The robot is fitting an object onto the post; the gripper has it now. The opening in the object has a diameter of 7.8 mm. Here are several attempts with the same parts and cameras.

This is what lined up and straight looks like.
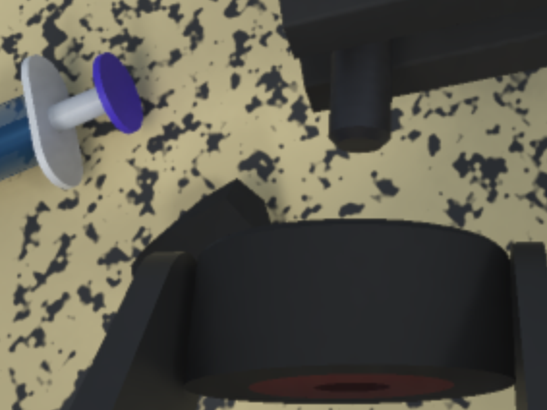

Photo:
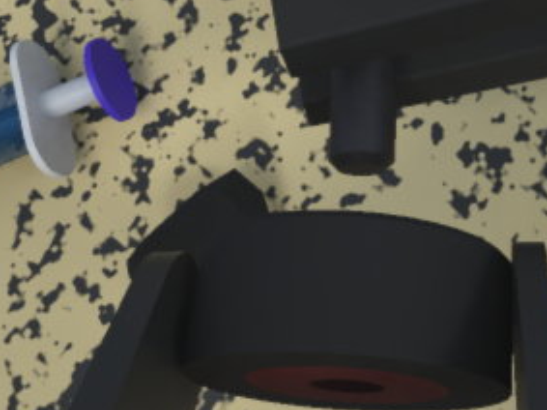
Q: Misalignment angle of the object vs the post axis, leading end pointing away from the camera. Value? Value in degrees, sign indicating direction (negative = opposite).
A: 5.6

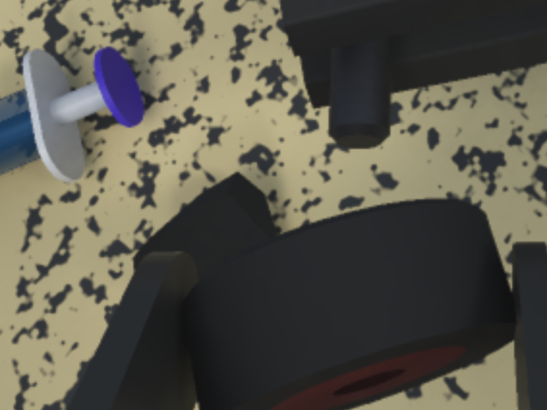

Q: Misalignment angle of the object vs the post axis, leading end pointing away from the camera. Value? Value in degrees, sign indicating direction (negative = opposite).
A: 2.3

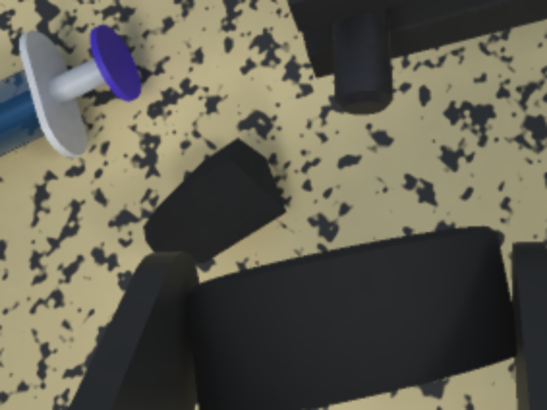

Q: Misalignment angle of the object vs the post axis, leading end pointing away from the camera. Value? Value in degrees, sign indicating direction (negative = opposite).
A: -6.4

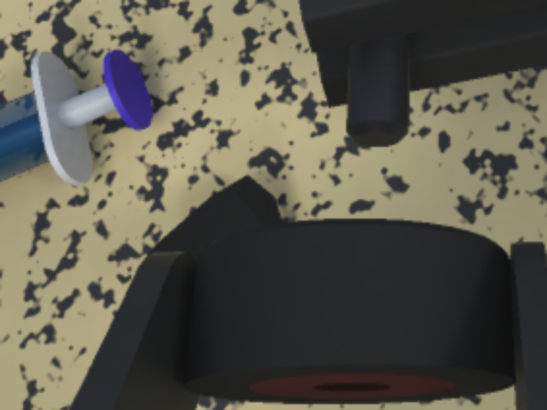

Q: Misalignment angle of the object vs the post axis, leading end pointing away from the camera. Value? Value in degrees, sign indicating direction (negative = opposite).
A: 0.0

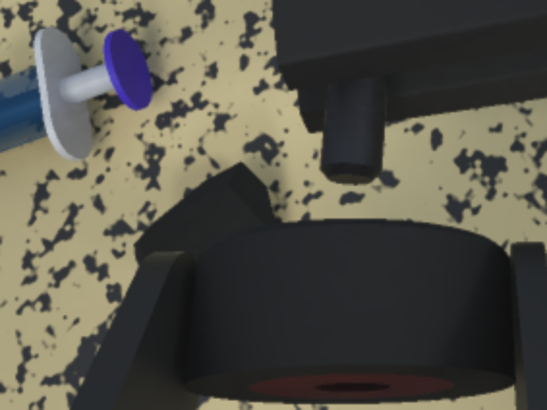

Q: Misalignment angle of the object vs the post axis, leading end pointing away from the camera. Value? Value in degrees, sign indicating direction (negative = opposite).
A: 3.9

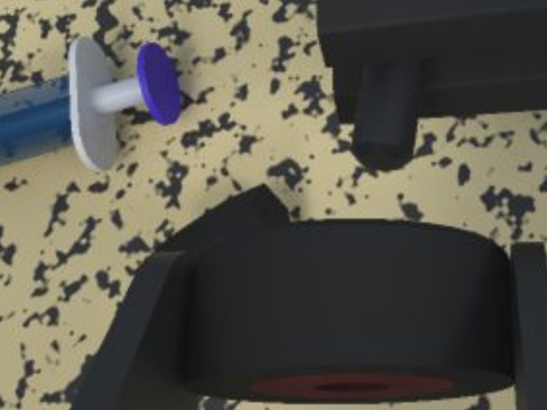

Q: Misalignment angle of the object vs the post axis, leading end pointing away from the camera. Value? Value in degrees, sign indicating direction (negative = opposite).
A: -1.0

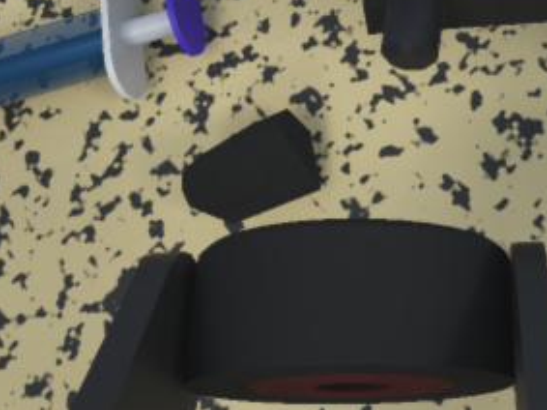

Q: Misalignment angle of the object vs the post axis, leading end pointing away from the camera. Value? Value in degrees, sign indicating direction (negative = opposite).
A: 0.9
